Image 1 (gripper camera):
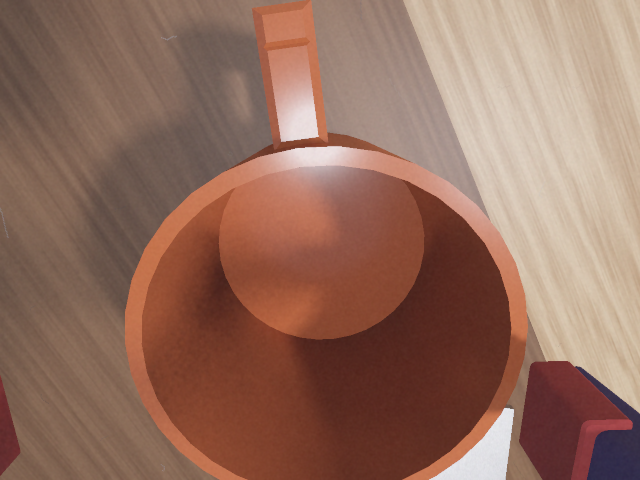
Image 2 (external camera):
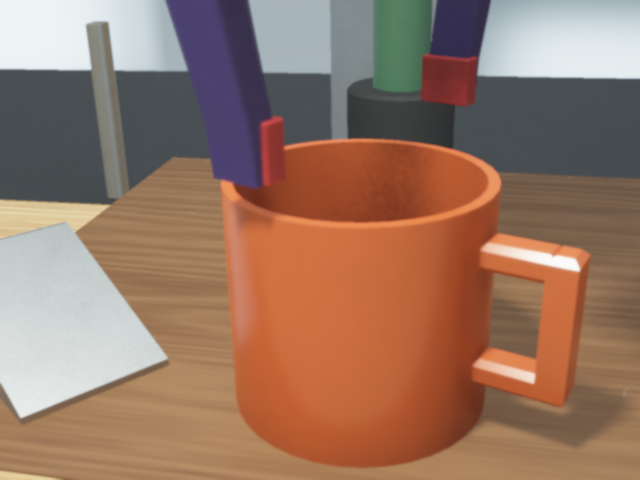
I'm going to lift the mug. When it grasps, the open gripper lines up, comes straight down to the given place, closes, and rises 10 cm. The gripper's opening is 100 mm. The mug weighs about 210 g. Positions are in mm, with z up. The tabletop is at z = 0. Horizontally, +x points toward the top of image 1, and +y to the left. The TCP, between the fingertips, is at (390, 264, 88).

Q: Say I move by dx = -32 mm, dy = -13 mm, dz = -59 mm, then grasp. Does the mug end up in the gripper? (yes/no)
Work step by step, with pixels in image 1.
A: Open fingertips: (185, 375) and (468, 370)
Their height above the table: 29 mm
Way in: clear.
The fingers overlap it by 49 mm from their tips.
They meet a corner or a slope.
That's too steep for friction to hold.
Answer: no

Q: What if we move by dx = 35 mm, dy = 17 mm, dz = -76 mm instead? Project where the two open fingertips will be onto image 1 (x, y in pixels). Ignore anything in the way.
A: (95, 178) and (384, 174)

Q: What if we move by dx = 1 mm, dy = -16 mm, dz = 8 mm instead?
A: (71, 440) and (636, 429)

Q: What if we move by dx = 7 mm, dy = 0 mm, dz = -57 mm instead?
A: (131, 274) and (442, 268)

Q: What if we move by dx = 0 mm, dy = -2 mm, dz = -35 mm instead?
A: (108, 327) and (470, 320)
